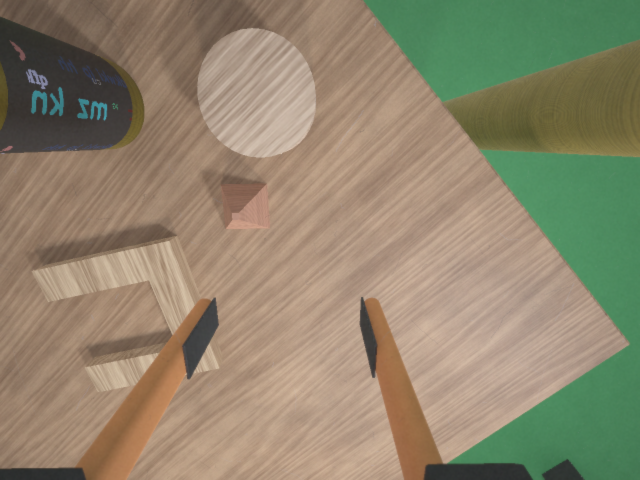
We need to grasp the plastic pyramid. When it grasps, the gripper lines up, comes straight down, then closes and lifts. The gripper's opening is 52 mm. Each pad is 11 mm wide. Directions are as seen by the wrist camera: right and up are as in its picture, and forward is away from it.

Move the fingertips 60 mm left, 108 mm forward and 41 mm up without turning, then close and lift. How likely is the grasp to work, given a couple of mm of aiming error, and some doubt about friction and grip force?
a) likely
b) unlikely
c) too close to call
a

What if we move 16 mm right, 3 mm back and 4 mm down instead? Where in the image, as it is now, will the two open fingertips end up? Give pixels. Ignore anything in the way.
[258, 325] and [404, 324]

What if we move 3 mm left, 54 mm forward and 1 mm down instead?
[244, 290] and [340, 290]

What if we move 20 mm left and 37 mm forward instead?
[202, 293] and [309, 293]

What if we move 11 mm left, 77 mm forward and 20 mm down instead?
[240, 315] and [325, 315]

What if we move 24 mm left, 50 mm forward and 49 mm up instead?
[203, 195] and [302, 195]

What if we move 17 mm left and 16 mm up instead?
[170, 267] and [313, 267]

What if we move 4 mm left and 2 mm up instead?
[207, 305] and [350, 304]
